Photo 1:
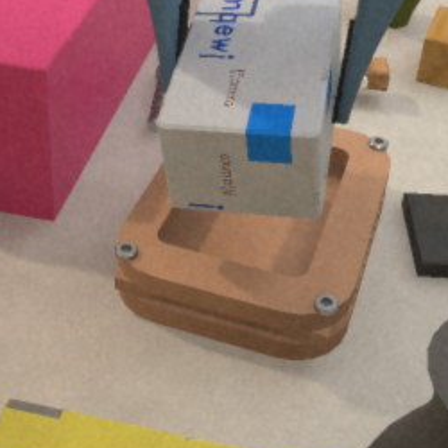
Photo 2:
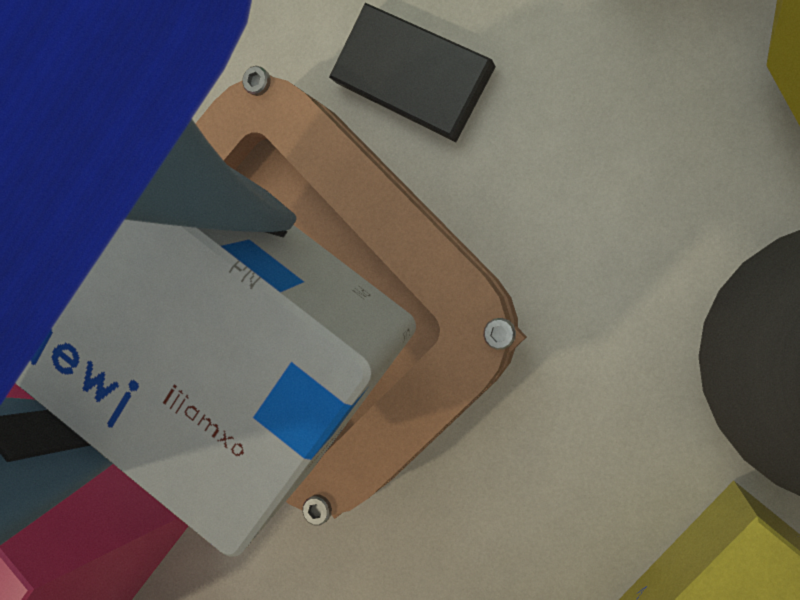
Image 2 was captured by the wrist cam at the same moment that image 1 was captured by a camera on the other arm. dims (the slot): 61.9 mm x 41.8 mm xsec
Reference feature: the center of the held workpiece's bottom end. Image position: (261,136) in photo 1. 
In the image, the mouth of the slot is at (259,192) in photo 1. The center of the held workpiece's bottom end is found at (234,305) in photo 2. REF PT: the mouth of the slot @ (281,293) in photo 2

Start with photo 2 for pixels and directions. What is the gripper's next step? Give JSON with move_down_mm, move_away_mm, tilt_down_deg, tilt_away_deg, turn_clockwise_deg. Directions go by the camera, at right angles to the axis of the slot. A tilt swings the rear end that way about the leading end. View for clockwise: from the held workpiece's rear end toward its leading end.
{"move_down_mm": -2.4, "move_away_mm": 1.7, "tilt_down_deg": -11, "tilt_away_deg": 4, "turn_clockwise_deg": 7}

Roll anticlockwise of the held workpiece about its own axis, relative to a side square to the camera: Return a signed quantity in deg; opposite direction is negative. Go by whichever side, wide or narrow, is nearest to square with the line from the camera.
32

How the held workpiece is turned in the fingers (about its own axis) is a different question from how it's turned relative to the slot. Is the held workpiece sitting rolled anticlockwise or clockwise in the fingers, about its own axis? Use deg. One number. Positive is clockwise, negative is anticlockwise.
-1
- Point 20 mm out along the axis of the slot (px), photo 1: (265,135)
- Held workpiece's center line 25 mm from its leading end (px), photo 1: (255,64)
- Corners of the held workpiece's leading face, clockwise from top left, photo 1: (214,67), (338,73), (318,219), (172,207)
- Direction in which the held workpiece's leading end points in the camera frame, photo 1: [0.10, 0.74, 0.66]
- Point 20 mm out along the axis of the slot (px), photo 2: (230,292)
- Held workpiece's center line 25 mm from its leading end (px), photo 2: (154,338)
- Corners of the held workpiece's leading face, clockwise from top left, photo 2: (161,128), (416,322), (304,473), (75,289)
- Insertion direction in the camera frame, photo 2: [0.30, 0.00, 0.95]
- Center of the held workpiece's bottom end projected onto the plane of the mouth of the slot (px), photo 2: (288,304)
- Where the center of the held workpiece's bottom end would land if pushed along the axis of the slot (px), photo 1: (255,197)

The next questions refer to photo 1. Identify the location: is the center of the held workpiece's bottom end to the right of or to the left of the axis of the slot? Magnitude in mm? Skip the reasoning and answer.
Left, 1 mm

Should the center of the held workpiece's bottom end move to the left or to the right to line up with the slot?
Right
